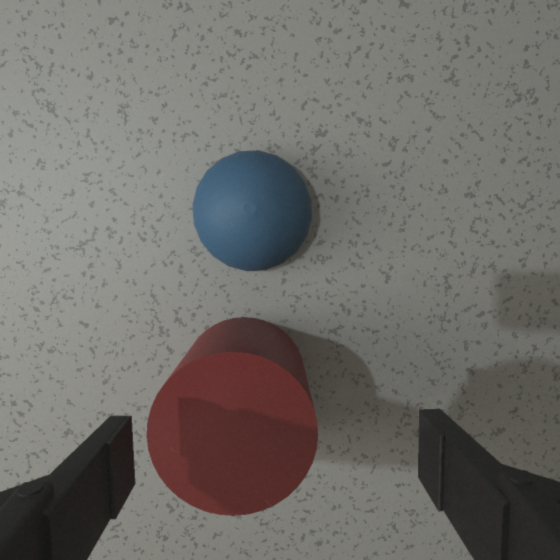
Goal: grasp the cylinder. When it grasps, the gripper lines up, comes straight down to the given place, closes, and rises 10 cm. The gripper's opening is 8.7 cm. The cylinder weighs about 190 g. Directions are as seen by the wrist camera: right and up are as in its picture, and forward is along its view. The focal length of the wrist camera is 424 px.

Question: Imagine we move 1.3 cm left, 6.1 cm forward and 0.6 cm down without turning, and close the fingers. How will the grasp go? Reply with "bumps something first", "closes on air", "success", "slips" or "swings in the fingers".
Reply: success

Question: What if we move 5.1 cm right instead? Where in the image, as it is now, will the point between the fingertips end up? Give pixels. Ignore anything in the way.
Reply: (444, 446)

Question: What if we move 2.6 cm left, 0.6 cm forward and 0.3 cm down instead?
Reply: (194, 450)

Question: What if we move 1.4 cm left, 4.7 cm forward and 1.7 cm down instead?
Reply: (245, 441)

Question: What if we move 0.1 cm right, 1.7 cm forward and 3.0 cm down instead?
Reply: (280, 512)
